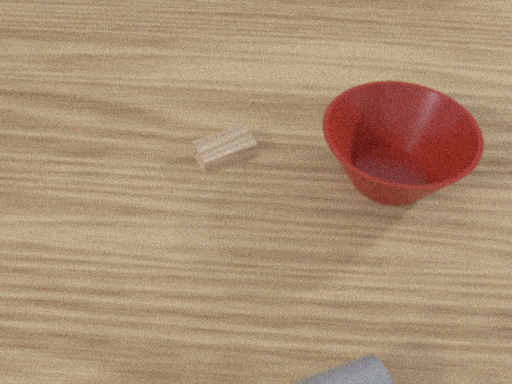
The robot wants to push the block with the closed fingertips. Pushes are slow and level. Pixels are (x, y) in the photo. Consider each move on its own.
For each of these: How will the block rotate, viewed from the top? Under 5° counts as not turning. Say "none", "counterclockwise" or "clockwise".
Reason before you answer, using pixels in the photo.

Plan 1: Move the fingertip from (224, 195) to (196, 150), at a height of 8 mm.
Center of mass: (225, 149)
Looking along the push, its line passes 20 mm left of the center of mass.
Pushing on the left turns it clockwise.
Answer: clockwise

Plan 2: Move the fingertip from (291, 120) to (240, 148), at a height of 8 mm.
Center of mass: (225, 149)
Looking along the push, its line passes 7 mm left of the center of mass.
Pushing on the left turns it clockwise.
Answer: clockwise

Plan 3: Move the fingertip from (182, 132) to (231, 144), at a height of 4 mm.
Center of mass: (225, 149)
Looking along the push, its line passes 9 mm left of the center of mass.
Pushing on the left turns it clockwise.
Answer: clockwise

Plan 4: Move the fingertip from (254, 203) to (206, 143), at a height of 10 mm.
Center of mass: (225, 149)
Looking along the push, its line passes 10 mm left of the center of mass.
Pushing on the left turns it clockwise.
Answer: clockwise

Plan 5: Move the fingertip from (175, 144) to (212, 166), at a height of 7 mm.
Center of mass: (225, 149)
Looking along the push, its line passes 19 mm right of the center of mass.
Pushing on the right turns it counterclockwise.
Answer: counterclockwise

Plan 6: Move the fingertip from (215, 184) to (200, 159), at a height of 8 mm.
Center of mass: (225, 149)
Looking along the push, its line passes 21 mm left of the center of mass.
Pushing on the left turns it clockwise.
Answer: clockwise
